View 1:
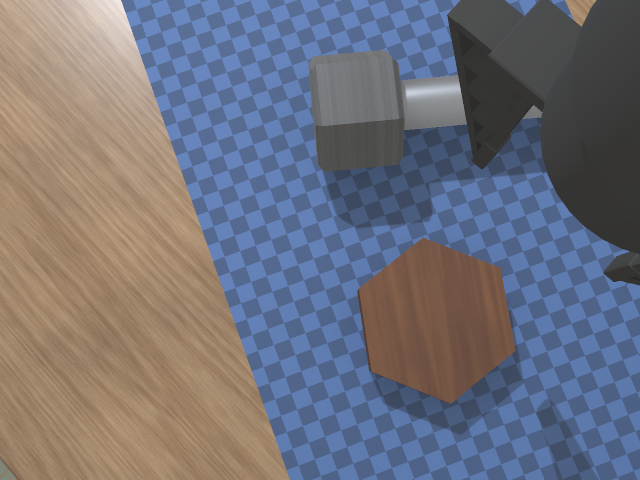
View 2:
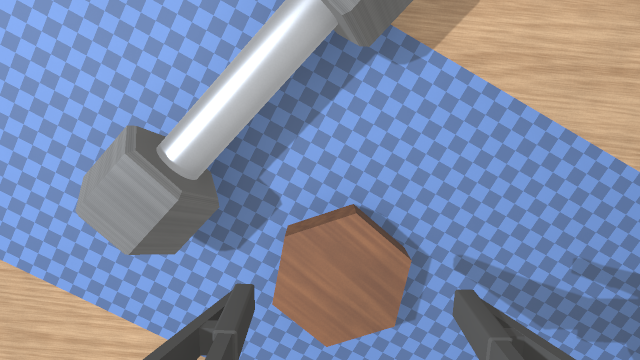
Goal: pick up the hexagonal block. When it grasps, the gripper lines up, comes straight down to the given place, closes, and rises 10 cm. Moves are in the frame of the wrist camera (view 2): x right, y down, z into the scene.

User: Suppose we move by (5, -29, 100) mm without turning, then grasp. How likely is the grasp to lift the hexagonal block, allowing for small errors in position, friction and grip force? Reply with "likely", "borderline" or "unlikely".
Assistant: unlikely

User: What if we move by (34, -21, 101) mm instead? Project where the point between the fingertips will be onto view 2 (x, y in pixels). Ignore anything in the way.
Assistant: (400, 203)

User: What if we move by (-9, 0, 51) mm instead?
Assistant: (320, 261)
